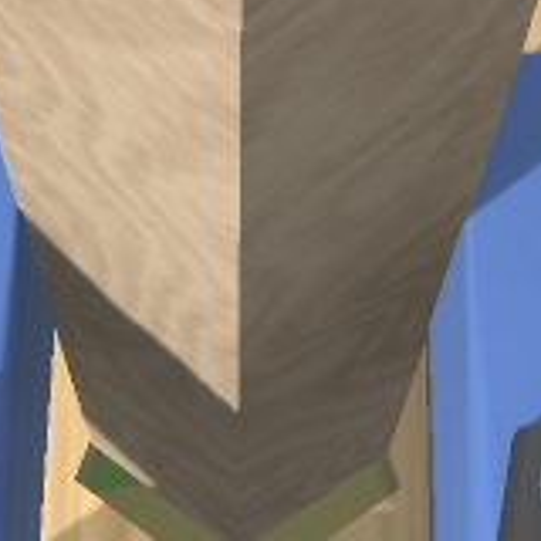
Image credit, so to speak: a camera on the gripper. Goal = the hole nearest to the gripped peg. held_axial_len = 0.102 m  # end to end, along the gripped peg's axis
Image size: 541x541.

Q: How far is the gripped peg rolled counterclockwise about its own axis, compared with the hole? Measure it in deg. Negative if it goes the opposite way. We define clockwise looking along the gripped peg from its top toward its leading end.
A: 0

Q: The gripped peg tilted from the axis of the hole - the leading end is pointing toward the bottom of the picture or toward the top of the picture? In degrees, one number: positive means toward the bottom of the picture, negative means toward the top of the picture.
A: 0

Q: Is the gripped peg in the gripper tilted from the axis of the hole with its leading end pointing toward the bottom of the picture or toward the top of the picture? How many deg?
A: 0°

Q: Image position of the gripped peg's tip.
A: (241, 404)

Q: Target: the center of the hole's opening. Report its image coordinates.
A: (238, 435)

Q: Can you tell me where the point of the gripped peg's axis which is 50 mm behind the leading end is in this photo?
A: (243, 175)

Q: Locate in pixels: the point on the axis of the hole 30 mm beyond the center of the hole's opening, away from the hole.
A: (241, 337)

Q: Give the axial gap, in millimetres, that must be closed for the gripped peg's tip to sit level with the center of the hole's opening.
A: Can't tell exactly from nearly end-on: about 0 to 16 mm. A look from the side would help.

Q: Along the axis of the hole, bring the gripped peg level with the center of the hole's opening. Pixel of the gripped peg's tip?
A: (240, 433)

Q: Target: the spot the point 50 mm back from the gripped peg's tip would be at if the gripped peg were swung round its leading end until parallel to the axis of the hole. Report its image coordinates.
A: (247, 176)
